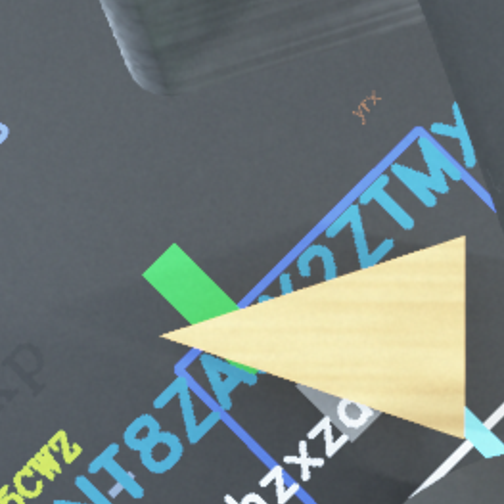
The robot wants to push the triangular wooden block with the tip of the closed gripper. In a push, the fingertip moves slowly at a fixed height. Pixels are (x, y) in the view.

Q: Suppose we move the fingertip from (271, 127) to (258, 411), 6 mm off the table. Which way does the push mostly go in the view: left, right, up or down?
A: down

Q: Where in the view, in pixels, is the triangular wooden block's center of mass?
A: (357, 336)

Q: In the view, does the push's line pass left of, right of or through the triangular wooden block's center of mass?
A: Left of it

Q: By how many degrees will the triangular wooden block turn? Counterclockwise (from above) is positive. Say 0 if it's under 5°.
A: 54
